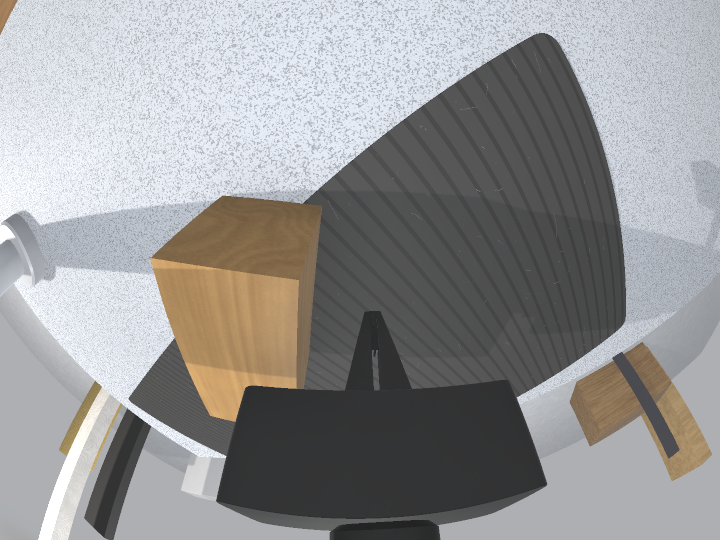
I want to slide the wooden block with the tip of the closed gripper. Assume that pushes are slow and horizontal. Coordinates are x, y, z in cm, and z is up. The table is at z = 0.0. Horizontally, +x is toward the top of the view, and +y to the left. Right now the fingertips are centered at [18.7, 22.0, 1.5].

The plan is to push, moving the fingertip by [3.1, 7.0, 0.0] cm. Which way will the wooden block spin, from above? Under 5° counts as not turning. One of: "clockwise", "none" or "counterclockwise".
counterclockwise

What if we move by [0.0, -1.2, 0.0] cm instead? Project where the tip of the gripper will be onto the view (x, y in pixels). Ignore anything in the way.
[390, 314]
